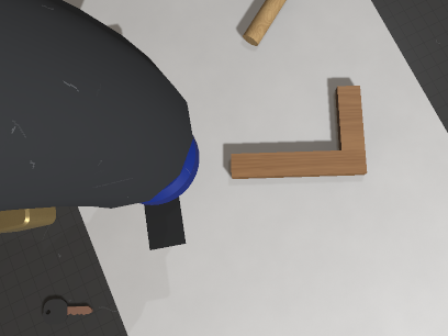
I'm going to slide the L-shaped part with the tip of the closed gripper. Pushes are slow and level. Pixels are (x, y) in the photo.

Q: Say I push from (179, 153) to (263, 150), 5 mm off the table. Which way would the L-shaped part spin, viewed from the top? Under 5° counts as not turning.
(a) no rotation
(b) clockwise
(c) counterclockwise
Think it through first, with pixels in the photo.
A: In the photo, it goes mostly right.
The center of mass is at (315, 149).
The push's line passes through the center of mass.
Pushing right, through the center of mass, slides it with almost no turn.
Answer: a
